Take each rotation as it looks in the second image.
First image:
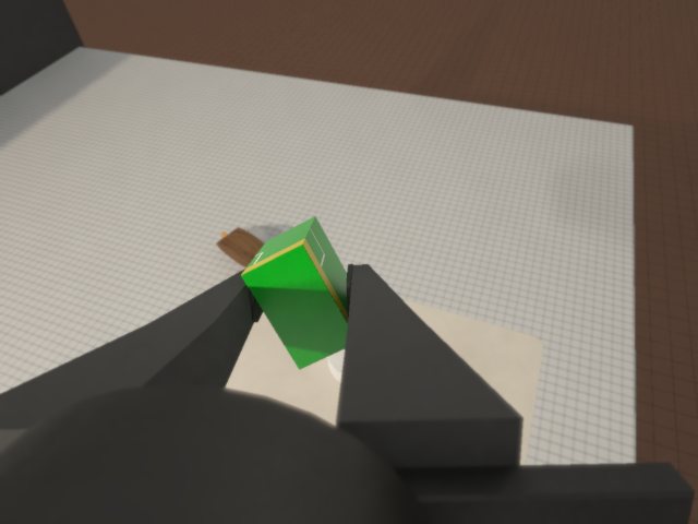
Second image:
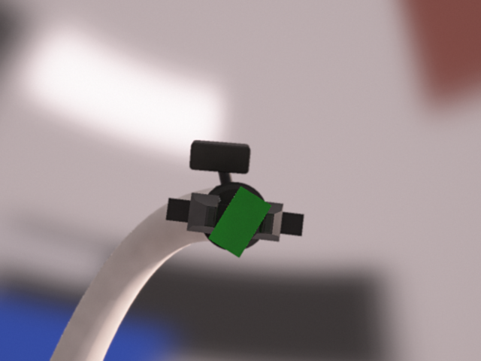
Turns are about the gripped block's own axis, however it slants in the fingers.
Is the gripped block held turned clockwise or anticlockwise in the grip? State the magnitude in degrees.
clockwise, 25.0°
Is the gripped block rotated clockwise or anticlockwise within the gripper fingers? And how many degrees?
clockwise, 25.0°
